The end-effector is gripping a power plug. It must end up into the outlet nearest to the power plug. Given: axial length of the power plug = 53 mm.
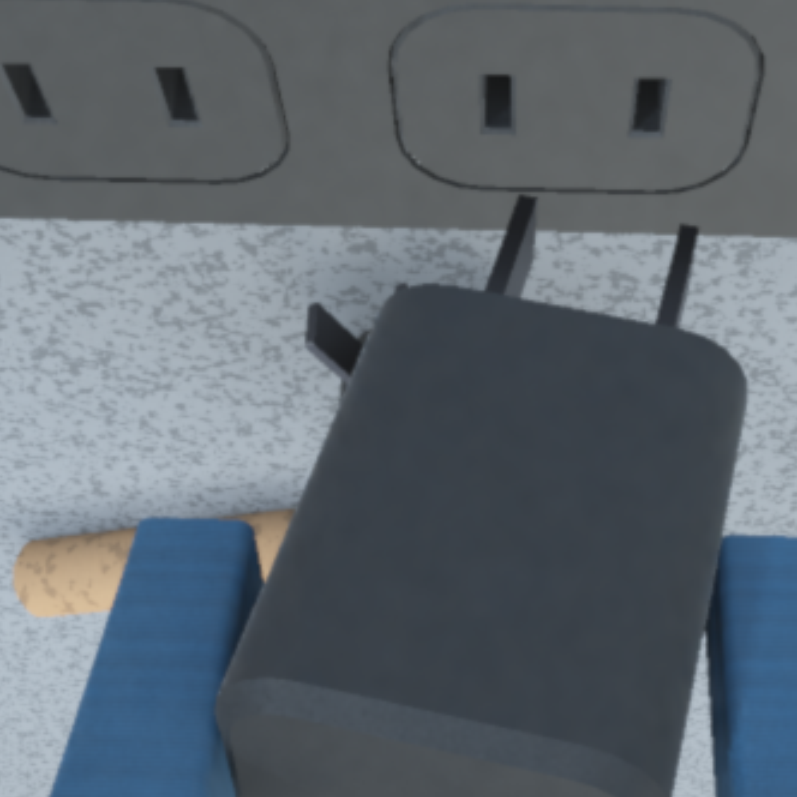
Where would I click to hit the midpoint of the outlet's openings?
(573, 107)
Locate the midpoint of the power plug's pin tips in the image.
(606, 238)
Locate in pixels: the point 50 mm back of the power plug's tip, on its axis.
(444, 782)
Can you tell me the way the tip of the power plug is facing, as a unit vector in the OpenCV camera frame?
[0.23, -0.76, 0.61]
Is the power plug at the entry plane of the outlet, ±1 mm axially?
no
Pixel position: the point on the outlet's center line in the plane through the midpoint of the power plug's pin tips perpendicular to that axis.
(570, 255)
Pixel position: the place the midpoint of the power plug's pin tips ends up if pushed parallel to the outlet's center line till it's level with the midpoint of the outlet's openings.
(607, 88)
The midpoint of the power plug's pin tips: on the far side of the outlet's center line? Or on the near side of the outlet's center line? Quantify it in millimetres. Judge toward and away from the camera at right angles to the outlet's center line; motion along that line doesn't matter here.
near side, 2.5 mm
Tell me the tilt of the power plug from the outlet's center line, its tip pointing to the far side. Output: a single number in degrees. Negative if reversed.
+16.9
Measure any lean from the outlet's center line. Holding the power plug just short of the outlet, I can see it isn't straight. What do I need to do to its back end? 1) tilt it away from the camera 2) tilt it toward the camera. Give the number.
1
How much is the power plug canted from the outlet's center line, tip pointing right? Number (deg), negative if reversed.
+10.9
